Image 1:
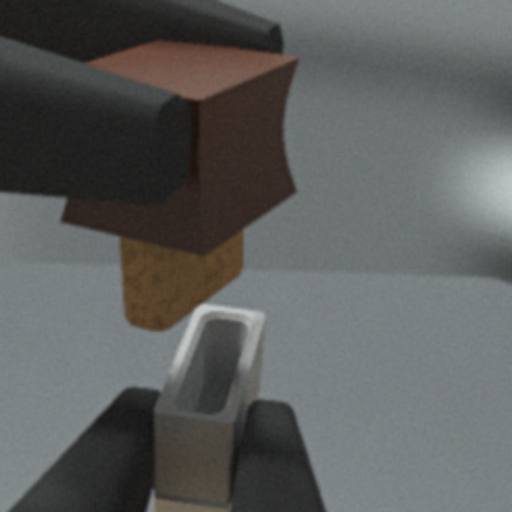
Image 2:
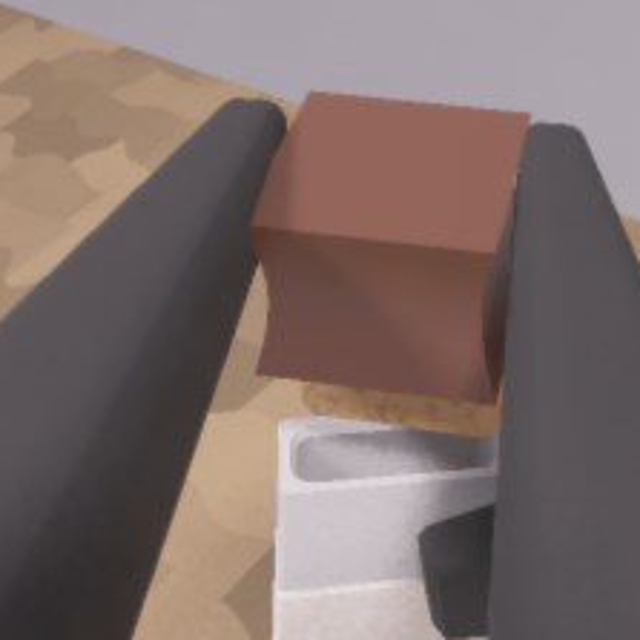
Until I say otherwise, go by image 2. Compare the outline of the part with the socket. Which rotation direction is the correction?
Counterclockwise

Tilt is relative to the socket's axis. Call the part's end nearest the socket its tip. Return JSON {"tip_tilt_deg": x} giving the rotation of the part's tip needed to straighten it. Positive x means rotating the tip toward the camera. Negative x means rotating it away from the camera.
{"tip_tilt_deg": 5}

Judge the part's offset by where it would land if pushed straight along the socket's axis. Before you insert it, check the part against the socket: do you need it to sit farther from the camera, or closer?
Farther

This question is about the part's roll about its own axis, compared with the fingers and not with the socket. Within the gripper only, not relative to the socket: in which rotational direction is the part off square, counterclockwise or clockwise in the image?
Clockwise

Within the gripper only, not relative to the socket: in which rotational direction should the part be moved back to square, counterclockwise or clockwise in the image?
Counterclockwise

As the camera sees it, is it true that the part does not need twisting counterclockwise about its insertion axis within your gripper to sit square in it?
No

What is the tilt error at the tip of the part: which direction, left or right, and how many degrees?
Right, 5°

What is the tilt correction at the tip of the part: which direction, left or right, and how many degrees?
Left, 5°

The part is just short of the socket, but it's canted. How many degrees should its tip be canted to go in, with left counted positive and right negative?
+5°

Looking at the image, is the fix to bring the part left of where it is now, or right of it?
The fix is to bring it left.

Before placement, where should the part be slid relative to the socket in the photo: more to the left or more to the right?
It should be slid more to the left.
